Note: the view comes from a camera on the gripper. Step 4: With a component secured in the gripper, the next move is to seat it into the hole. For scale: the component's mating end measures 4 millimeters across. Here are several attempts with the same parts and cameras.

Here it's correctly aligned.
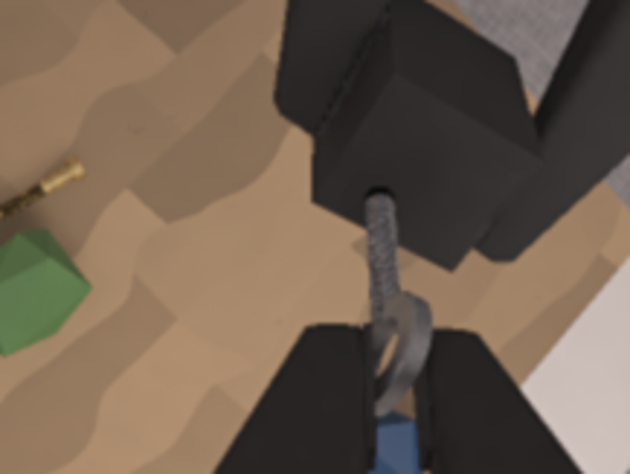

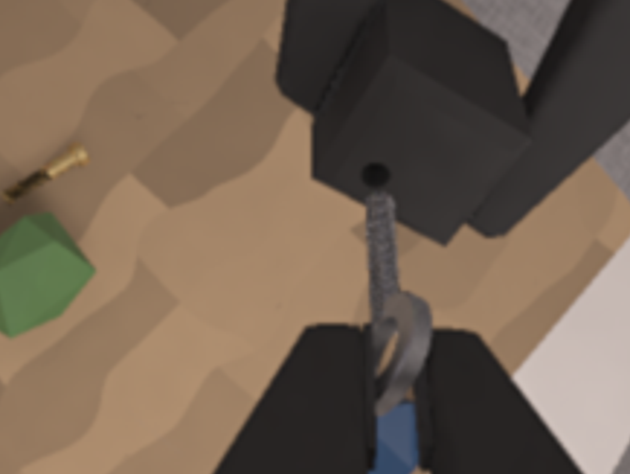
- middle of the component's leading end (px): (379, 204)
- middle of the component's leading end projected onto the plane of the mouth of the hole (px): (377, 162)

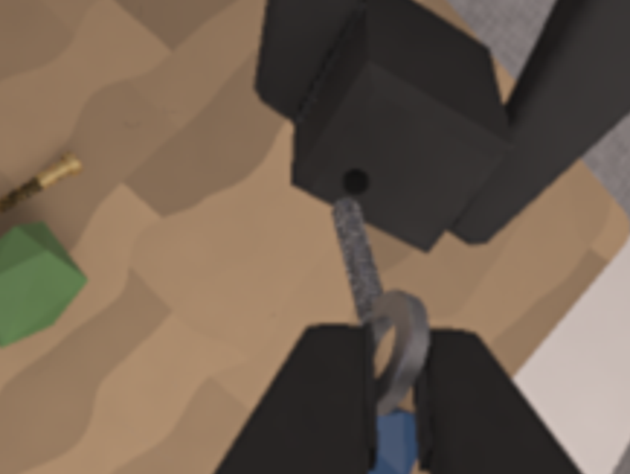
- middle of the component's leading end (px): (345, 210)
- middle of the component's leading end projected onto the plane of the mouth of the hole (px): (344, 173)

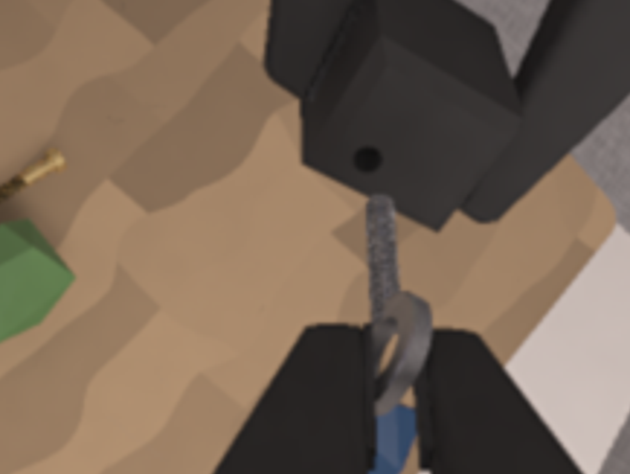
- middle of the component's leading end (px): (379, 206)
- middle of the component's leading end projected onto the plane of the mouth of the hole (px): (375, 165)

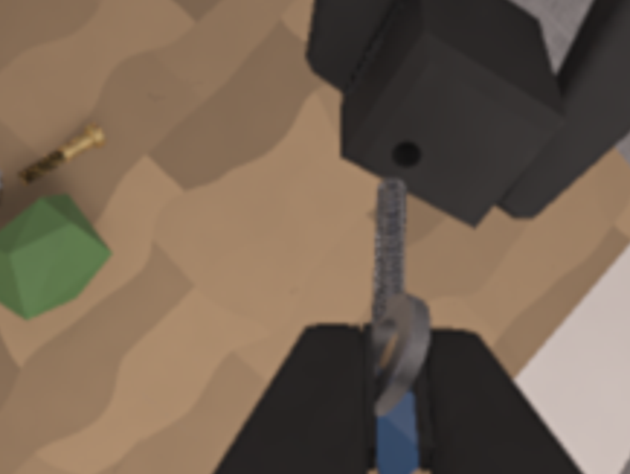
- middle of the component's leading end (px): (391, 188)
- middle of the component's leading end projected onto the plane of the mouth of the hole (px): (389, 145)

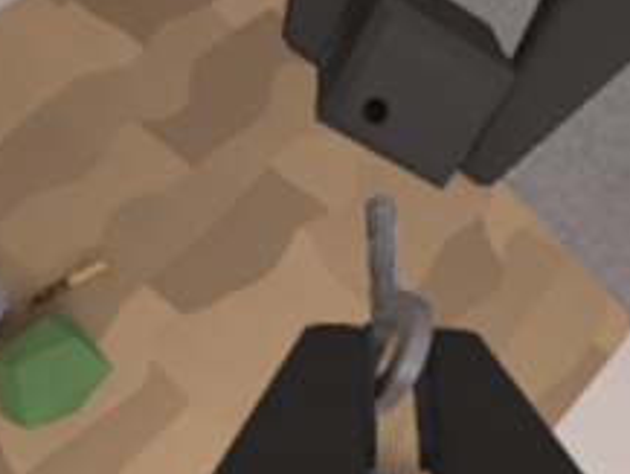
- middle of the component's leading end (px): (379, 206)
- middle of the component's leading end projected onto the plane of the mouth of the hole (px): (371, 132)

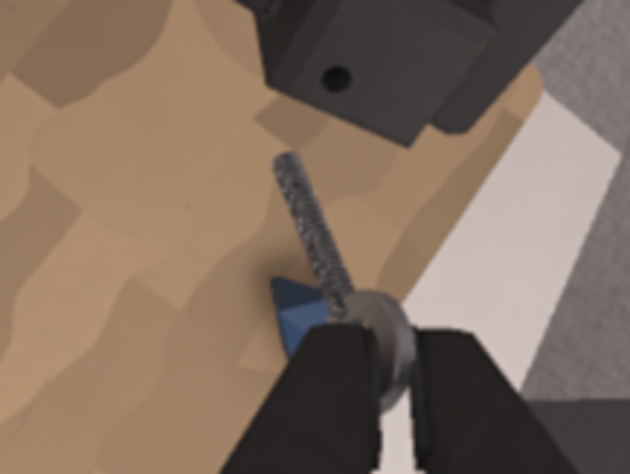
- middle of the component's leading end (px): (285, 161)
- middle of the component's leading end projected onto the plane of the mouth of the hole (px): (272, 91)
